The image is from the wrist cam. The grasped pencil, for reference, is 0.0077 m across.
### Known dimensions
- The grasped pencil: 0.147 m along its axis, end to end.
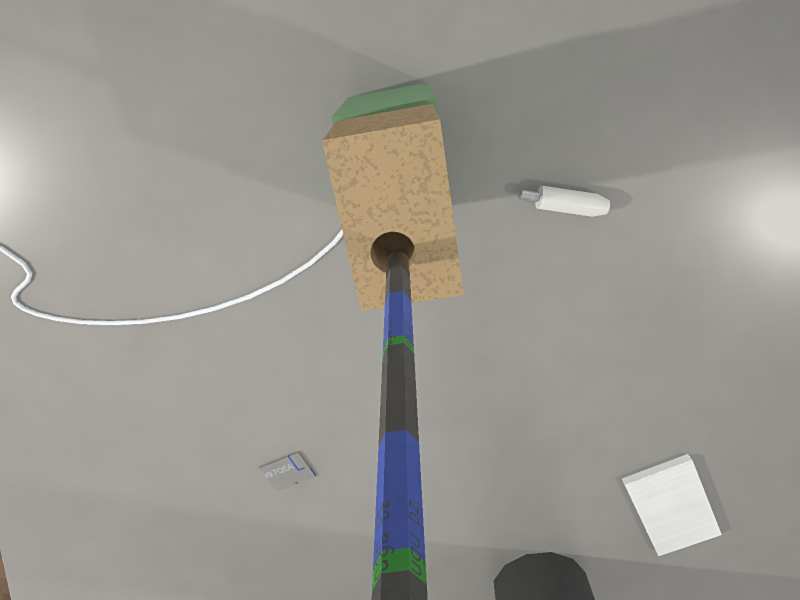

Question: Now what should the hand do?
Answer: It's lined up and straight, so slide it straight in.
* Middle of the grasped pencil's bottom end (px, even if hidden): (397, 261)
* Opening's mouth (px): (393, 253)
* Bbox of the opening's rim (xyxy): [370, 231, 415, 273]
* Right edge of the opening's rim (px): (415, 253)
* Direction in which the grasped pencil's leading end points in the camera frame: [-0.01, -0.43, 0.90]
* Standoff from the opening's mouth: 3.2 mm
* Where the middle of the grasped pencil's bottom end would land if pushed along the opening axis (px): (397, 257)
